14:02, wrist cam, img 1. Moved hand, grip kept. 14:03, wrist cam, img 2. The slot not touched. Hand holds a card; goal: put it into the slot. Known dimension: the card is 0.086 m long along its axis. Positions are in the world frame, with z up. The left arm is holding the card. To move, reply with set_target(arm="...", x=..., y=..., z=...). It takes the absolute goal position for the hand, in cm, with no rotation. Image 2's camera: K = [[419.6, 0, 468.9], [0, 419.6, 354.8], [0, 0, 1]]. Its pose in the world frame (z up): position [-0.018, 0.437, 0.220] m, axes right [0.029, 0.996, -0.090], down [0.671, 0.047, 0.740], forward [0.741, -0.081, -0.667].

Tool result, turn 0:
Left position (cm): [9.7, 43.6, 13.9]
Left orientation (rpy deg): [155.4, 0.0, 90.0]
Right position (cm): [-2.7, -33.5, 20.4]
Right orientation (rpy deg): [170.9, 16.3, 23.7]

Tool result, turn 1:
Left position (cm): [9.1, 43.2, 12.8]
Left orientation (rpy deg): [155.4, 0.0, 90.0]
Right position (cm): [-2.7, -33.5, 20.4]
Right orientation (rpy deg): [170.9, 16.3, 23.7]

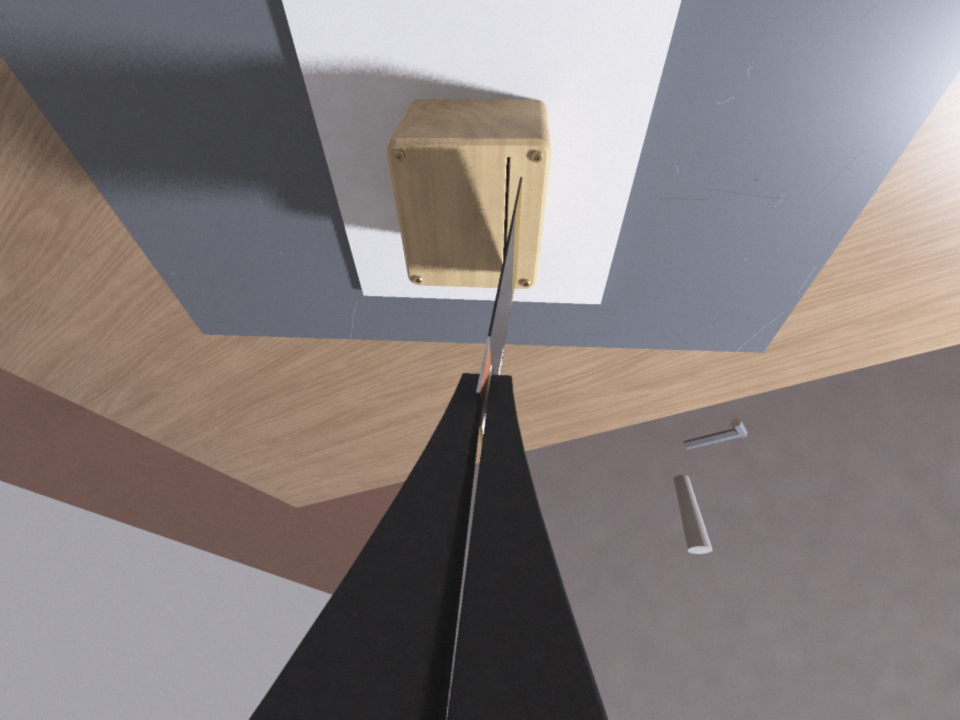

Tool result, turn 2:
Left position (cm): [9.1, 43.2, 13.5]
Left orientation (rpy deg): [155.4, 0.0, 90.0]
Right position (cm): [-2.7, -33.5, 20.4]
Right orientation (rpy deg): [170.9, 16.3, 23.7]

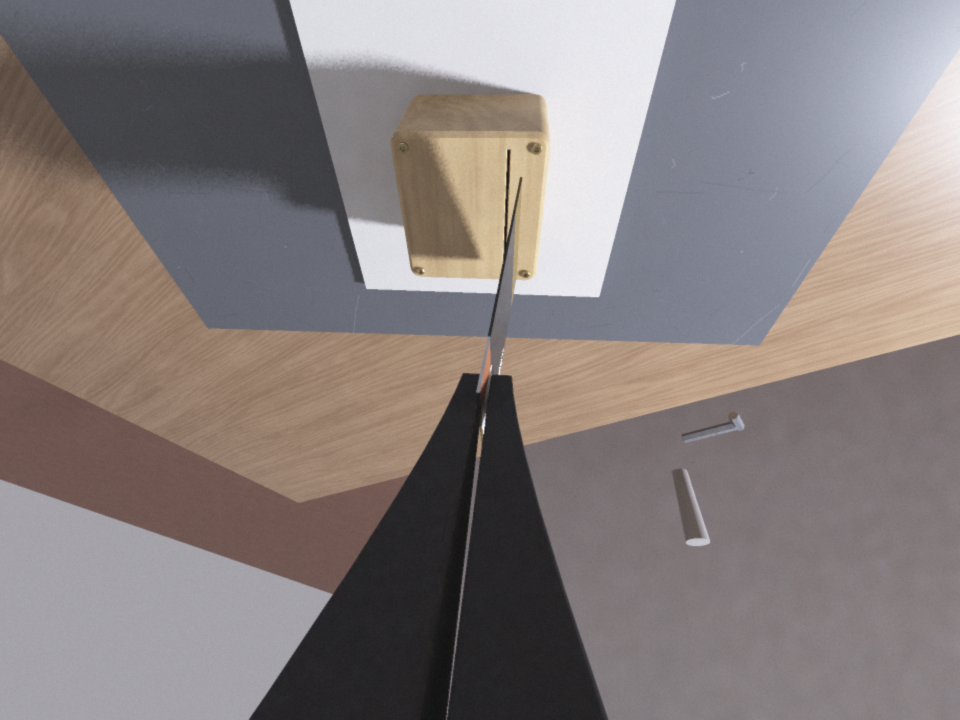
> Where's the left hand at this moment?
[9.1, 43.2, 13.5]

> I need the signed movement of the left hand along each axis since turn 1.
[0.0, 0.0, 0.7]

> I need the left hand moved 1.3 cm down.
set_target(arm="left", x=9.1, y=43.2, z=12.2)
